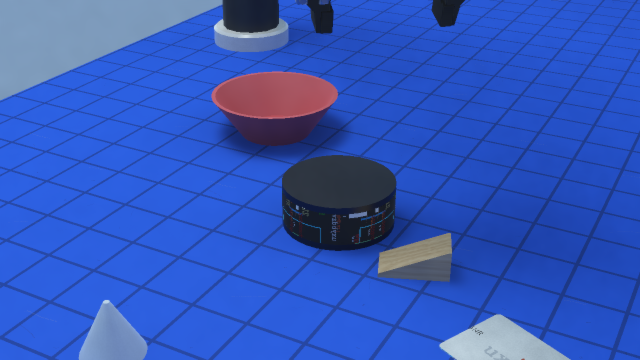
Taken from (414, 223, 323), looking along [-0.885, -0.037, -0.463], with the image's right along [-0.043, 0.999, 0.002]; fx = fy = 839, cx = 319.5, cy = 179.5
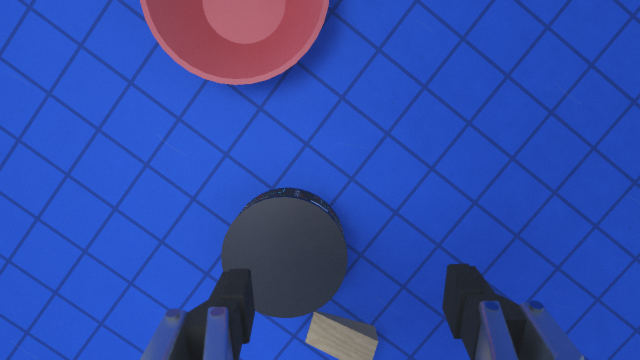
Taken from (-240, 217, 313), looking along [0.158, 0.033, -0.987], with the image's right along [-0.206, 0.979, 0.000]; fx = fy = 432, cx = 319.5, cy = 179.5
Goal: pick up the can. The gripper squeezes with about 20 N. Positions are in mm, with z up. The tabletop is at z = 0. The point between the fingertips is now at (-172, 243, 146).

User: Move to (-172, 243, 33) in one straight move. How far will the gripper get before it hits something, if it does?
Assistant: About 109 mm

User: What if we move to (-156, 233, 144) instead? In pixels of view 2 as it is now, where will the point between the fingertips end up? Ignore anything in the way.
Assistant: (315, 317)

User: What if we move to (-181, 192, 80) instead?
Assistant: (254, 205)

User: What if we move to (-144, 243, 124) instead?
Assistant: (333, 323)

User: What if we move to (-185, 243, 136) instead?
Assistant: (354, 249)

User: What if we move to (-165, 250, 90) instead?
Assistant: (351, 260)

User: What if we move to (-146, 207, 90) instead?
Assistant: (266, 277)

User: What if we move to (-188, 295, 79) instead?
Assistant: (436, 230)
